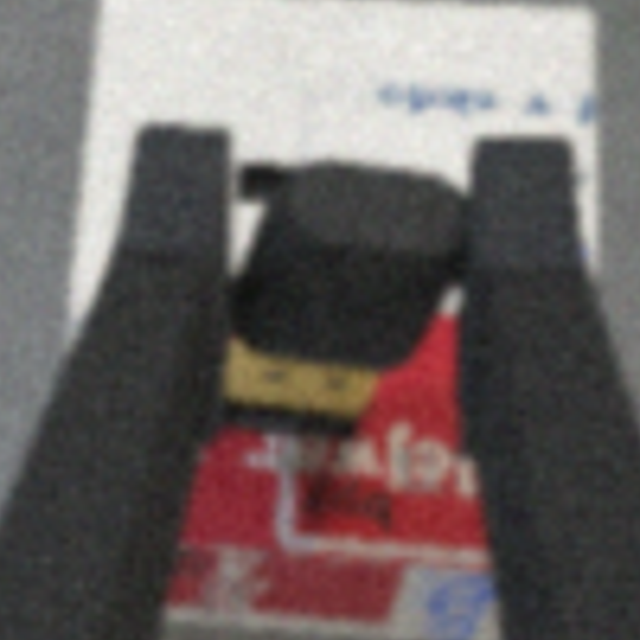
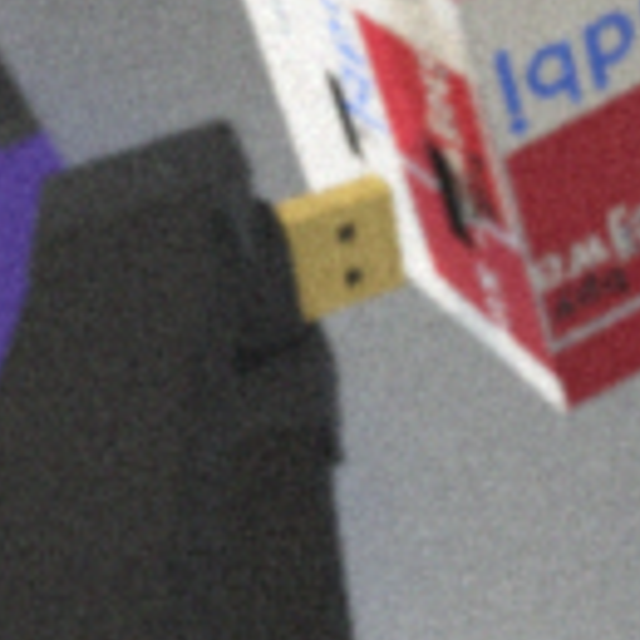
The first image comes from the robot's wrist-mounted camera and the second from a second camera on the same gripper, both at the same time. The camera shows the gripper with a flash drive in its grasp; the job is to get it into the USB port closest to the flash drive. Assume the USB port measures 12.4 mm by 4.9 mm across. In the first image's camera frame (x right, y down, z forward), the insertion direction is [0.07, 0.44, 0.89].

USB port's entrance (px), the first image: [289, 411]
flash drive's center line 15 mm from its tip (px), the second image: [256, 275]
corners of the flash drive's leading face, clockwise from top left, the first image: [227, 351], [361, 369], [359, 415], [224, 397]
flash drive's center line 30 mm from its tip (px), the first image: [372, 220]
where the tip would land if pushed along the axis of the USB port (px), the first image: [289, 411]
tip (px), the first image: [293, 383]
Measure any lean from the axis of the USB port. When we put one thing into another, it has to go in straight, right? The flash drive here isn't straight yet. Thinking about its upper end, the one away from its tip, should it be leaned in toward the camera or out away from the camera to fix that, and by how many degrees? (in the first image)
In toward the camera, 3.2 degrees.
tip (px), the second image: [392, 227]
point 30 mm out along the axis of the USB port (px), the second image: [192, 332]
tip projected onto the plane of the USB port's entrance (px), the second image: [449, 196]
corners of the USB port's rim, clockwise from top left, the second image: [422, 138], [447, 156], [475, 253], [451, 234]
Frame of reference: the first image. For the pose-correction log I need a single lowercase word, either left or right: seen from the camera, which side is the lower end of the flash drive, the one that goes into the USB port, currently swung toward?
left
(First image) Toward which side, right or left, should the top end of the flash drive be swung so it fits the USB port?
left
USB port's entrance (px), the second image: [449, 196]
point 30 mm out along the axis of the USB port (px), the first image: [309, 268]
